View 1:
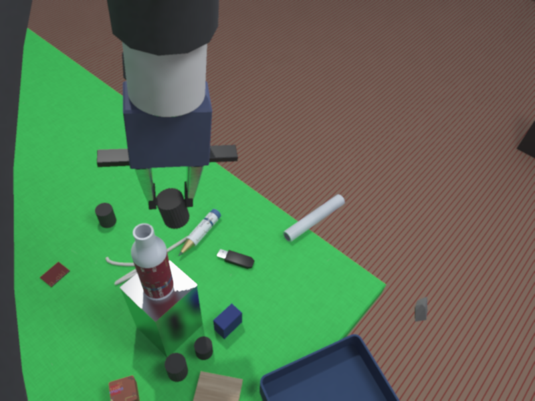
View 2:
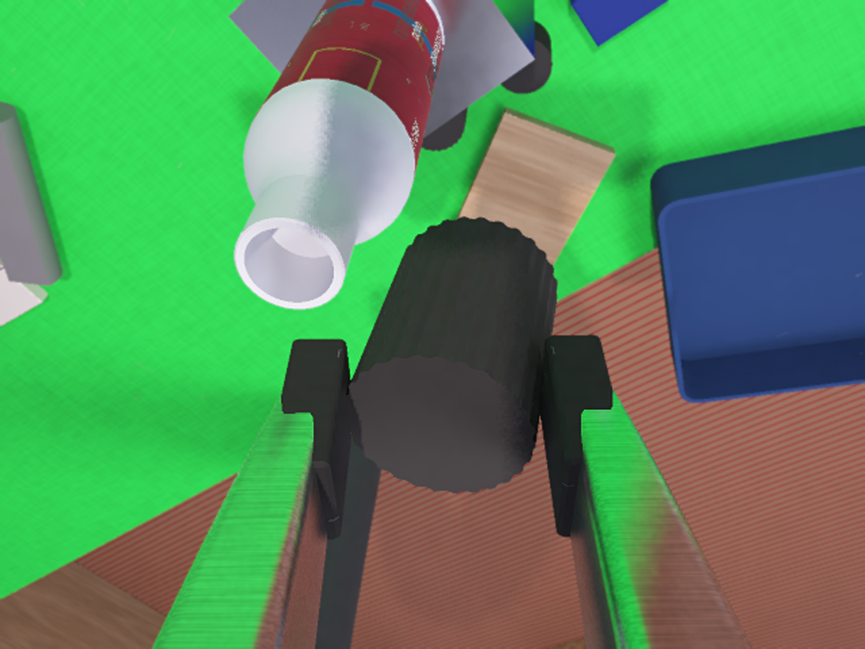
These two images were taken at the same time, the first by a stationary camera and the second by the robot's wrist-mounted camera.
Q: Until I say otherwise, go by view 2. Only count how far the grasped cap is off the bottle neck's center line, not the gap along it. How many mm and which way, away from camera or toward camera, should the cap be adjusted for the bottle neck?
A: 12 mm away from the camera.
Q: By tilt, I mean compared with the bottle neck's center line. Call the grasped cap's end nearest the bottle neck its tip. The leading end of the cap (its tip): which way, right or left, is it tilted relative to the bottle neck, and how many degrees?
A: Right, 6°
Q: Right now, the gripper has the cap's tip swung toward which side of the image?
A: Right
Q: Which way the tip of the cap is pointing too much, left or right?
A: It points too much to the right.
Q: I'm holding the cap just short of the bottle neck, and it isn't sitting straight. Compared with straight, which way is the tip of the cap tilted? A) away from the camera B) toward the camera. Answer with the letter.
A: B
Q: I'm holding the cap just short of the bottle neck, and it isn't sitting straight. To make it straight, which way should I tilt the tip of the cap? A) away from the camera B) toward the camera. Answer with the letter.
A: A
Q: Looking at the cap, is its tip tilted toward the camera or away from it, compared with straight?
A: toward
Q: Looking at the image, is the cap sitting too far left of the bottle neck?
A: No
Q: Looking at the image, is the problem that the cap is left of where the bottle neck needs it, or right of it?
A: It's right of it.
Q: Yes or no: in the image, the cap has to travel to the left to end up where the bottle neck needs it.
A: Yes
